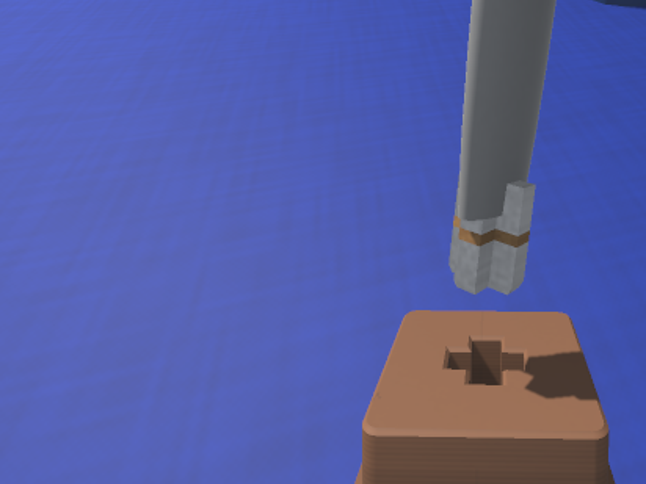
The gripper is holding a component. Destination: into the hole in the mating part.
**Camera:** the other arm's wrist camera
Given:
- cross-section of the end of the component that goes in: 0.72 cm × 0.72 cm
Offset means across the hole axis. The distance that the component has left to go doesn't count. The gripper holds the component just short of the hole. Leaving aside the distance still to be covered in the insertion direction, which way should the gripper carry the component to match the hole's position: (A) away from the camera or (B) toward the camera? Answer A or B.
A
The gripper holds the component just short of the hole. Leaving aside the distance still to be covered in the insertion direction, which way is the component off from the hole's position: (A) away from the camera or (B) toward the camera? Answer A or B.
B
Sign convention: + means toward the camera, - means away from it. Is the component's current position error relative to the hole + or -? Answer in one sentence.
The error is +.
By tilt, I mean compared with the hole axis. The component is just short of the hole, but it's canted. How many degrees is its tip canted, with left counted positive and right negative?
+6.5°
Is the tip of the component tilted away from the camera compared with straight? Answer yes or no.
yes
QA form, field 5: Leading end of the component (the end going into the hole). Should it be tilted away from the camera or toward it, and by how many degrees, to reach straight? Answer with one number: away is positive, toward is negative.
-1.9°
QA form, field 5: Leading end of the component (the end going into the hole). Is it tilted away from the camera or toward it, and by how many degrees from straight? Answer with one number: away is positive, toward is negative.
1.9°
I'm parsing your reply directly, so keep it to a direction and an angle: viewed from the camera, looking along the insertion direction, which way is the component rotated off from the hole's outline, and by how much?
clockwise 31.7°
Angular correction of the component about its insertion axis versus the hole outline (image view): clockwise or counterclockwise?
counterclockwise
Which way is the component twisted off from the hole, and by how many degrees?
Clockwise, 31.7°
